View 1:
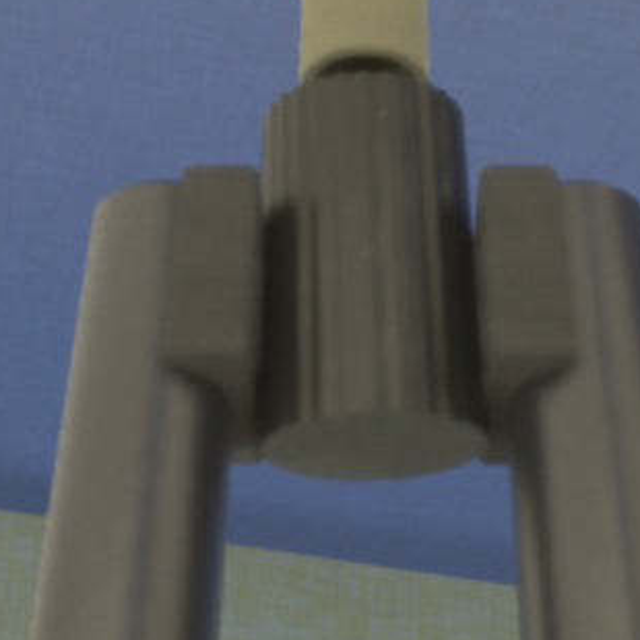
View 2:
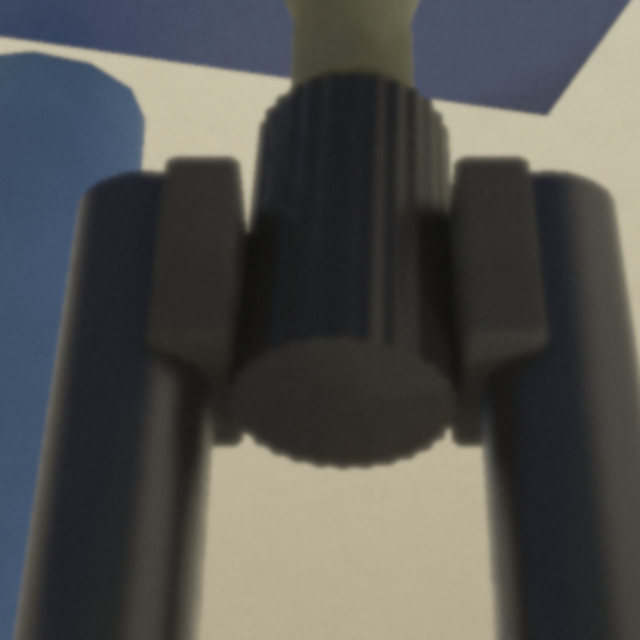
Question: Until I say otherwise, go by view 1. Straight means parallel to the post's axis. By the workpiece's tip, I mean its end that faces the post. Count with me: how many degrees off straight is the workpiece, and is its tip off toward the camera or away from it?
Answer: 8 degrees, toward the camera.
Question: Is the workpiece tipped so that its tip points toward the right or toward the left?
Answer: Its tip points toward the left.
